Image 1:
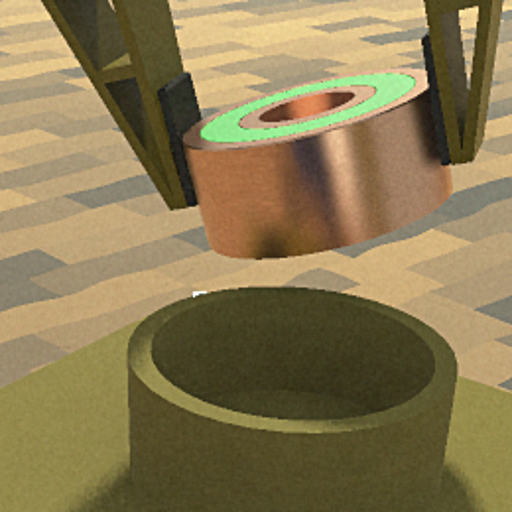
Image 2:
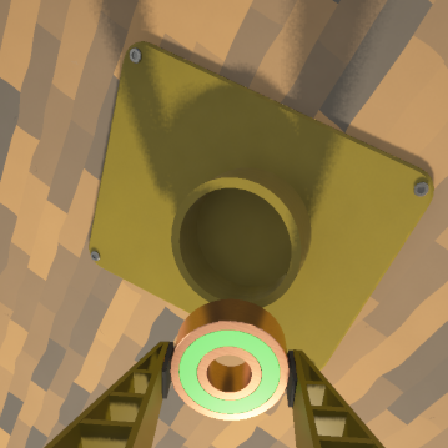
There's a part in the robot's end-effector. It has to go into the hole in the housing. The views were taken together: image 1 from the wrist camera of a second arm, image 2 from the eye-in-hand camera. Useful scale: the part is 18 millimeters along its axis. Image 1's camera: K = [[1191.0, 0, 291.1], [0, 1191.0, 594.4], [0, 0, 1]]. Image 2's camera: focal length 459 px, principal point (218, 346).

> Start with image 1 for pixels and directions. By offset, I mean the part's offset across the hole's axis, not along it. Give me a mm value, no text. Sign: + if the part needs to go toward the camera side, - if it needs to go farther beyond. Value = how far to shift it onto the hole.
38

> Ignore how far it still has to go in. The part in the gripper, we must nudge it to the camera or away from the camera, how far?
To the camera, 38 mm.

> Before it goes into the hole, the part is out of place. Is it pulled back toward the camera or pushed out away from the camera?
Pushed out

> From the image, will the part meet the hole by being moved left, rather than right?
Yes

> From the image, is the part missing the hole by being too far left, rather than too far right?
No

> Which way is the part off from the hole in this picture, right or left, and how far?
Right, 4 mm

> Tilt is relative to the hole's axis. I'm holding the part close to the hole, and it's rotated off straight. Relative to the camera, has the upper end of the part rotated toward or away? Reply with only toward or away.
away

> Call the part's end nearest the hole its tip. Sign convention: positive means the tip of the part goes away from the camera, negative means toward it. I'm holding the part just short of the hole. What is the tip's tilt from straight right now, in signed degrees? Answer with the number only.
-3

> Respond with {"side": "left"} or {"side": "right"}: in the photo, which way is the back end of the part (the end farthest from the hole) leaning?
{"side": "left"}

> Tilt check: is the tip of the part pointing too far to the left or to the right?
right

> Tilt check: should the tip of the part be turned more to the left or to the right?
left
